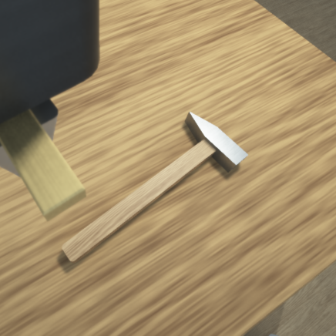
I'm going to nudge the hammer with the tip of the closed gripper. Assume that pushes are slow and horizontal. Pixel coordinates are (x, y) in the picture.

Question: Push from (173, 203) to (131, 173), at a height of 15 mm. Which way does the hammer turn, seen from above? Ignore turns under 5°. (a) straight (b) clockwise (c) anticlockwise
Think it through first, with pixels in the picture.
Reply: In the picture, it goes mostly left.
The center of mass is at (207, 150).
The push's line passes below the center of mass.
Pushing left, below the center of mass, turns it clockwise.
Answer: b
